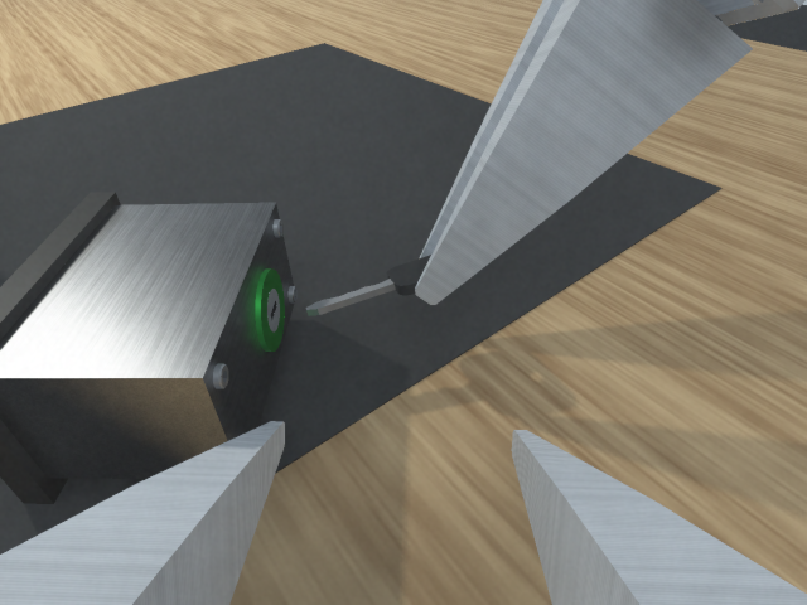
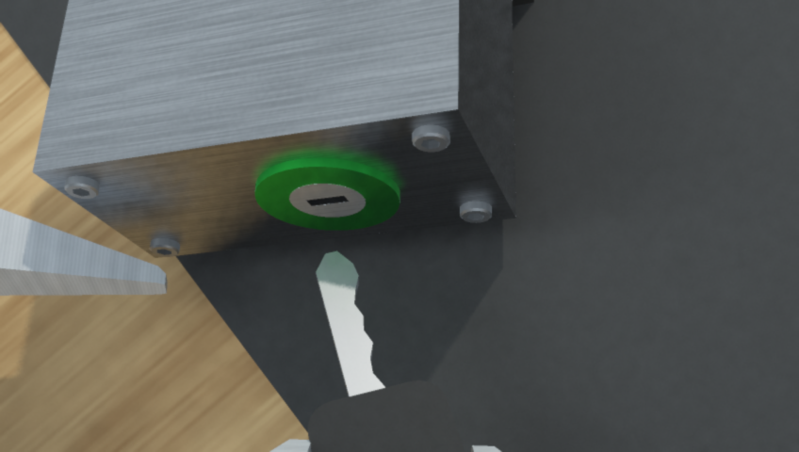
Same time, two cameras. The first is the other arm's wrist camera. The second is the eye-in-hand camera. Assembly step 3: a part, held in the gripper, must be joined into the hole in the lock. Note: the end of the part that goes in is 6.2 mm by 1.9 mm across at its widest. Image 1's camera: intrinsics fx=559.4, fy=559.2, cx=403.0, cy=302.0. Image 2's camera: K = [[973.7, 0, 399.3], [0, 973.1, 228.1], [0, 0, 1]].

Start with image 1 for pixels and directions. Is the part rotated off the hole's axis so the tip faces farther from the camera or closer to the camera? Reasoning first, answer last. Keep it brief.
If it were straight, the part would be seen about 77° from end-on
It's seen about 89° from end-on
Its rear end leans 89 - 77 = 12° farther from the camera, so its tip points closer to the camera
=> closer
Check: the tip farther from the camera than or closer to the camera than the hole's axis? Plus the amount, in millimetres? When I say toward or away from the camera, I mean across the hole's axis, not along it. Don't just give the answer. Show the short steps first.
Image 1: tip at [307, 312], hole at [273, 310]
Image 2: tip at [331, 255], hole at [327, 200]
Let g be the gap along the axis, d the offset away from image 1's camera, and s the offset downward in image 1
s ≈ 0.5 mm
In image 1 it looks 9.2 mm out along the axis: 0.96 g + 0.28 d = 9.2
In image 2 it looks 1.2 mm across the axis (right is positive): 0.96 d - 0.28 s = 1.2
Solving: g = 9.2 mm, d = 1.4 mm
=> farther, 1.4 mm
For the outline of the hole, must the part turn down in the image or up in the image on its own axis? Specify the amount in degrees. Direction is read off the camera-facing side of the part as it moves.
down, 20 degrees
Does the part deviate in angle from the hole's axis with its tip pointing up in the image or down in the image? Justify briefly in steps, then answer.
Tip at [307, 312]
30 mm back along its center line: [407, 278]
If it were straight, that would be at [413, 311]
The difference has a component of 33.3 px up in the image
At about 3.53 px/mm, that's 33.3 / 3.53 = 9.4 mm
Its rear end leans asin(9.4 / 30) = 18° that way, so its tip points down in the image
=> down
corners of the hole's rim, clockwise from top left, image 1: [275, 299], [276, 305], [271, 321], [270, 315]
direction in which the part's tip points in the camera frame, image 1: [-0.94, 0.32, -0.14]
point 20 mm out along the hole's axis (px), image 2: [319, 319]
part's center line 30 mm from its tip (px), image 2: [379, 424]
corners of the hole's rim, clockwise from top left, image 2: [305, 200], [344, 195], [349, 201], [311, 206]
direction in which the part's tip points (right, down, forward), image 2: [-0.26, -0.76, 0.59]
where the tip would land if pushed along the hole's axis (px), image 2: [335, 203]
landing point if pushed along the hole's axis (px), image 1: [275, 312]
